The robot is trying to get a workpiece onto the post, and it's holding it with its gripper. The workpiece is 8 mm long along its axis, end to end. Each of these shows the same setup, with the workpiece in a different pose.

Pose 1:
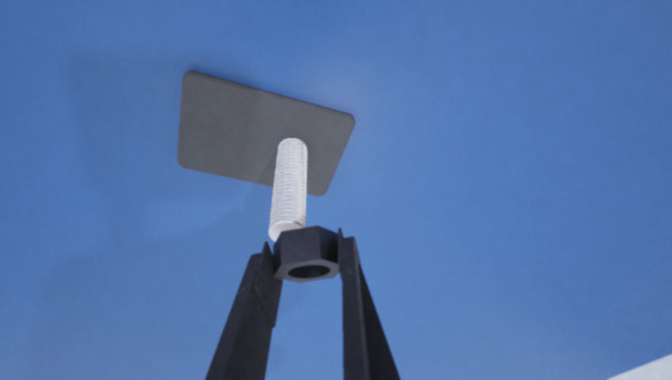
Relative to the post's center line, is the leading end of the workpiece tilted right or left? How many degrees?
left, 4 degrees

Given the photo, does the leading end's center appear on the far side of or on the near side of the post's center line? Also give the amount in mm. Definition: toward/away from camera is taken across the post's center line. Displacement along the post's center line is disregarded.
near side, 1.6 mm
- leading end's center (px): x=307, y=239
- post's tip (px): x=286, y=233
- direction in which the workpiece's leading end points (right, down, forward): [-0.10, -0.86, 0.50]
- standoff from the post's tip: 3.2 mm

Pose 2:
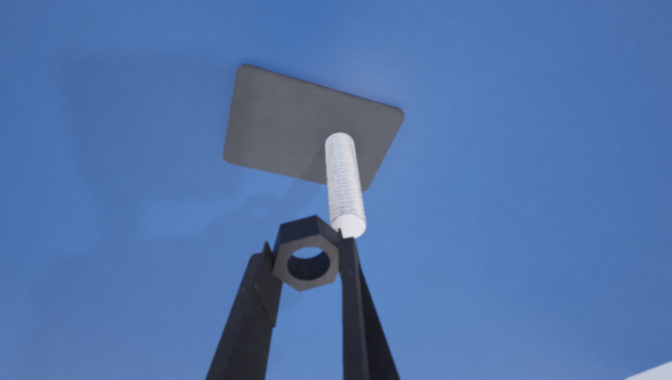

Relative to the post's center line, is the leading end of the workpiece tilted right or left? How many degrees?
left, 6 degrees

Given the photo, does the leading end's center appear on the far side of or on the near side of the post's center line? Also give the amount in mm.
far side, 2.6 mm
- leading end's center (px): x=306, y=242
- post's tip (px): x=347, y=228
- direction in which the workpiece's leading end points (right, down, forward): [-0.15, -0.49, 0.86]
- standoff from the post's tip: 2.1 mm

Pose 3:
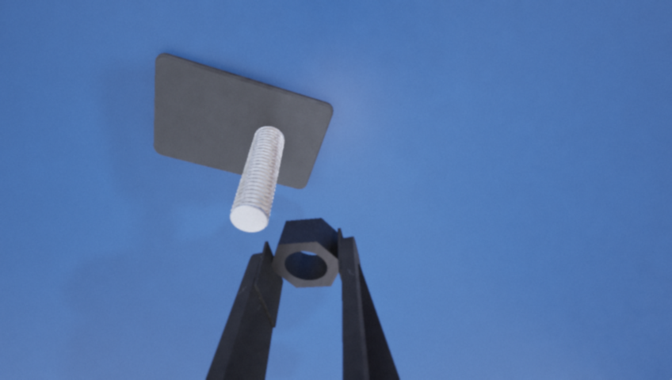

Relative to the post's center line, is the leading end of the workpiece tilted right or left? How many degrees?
right, 6 degrees

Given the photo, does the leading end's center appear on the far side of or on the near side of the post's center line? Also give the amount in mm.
far side, 2.3 mm
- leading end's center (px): x=311, y=241
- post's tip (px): x=249, y=219
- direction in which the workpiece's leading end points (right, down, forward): [0.09, -0.61, 0.79]
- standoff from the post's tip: 2.3 mm

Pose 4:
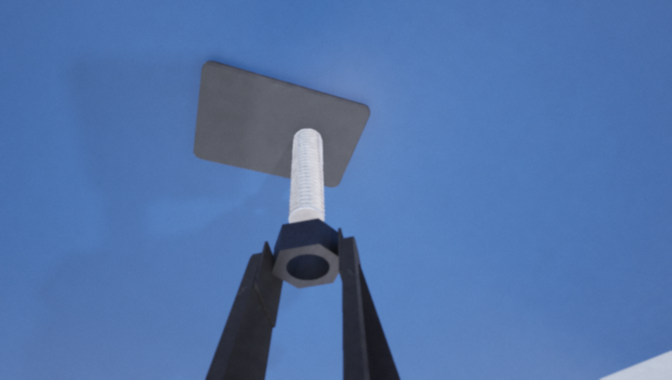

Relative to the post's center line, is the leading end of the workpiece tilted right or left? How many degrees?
0 degrees

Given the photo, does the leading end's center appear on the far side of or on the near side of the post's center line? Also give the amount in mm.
far side, 1.6 mm
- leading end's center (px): x=308, y=240
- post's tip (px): x=306, y=220
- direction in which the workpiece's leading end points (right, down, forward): [-0.05, -0.66, 0.75]
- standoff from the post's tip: 5.8 mm

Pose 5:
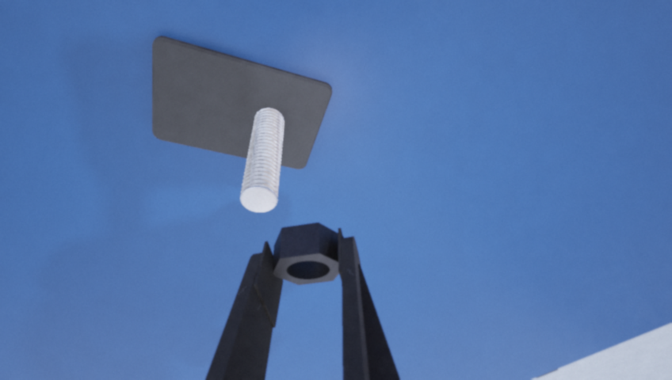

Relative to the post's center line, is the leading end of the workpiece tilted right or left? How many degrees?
left, 1 degree

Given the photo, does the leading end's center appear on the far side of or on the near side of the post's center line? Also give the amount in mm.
far side, 4.2 mm
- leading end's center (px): x=308, y=239
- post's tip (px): x=258, y=200
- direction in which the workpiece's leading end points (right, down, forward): [-0.05, -0.79, 0.61]
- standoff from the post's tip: 9.0 mm

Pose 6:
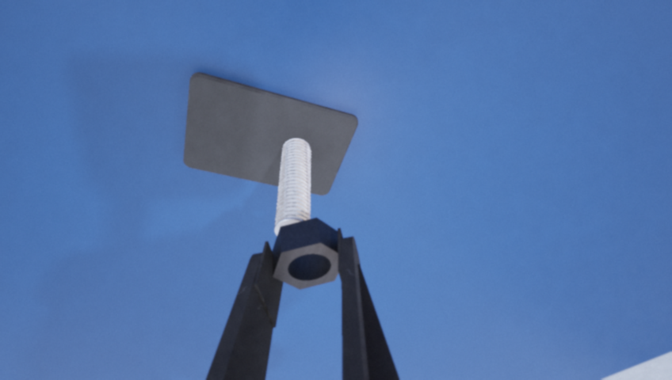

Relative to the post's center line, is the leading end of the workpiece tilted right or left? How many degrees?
left, 6 degrees

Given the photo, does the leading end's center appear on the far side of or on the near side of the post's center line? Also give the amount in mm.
near side, 1.8 mm
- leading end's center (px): x=306, y=241
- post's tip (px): x=292, y=231
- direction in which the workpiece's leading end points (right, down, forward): [-0.16, -0.65, 0.74]
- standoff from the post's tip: 4.8 mm

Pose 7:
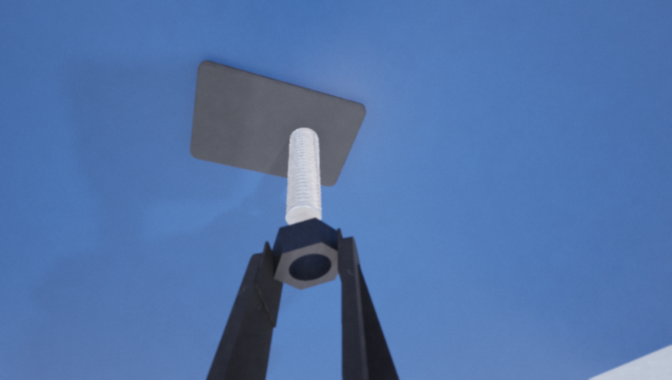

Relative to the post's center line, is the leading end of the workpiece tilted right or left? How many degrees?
left, 8 degrees

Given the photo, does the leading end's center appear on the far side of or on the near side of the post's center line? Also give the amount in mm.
far side, 1.7 mm
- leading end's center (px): x=305, y=241
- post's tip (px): x=303, y=218
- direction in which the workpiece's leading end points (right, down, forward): [-0.21, -0.65, 0.73]
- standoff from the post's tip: 6.5 mm

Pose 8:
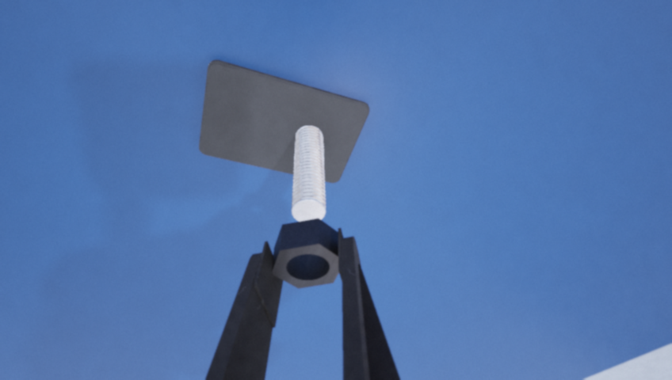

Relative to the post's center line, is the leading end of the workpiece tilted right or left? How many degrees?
0 degrees

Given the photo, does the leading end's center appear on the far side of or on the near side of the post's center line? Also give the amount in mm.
0.0 mm
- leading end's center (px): x=308, y=240
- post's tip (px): x=308, y=212
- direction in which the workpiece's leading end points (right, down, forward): [-0.05, -0.66, 0.75]
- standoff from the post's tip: 10.4 mm
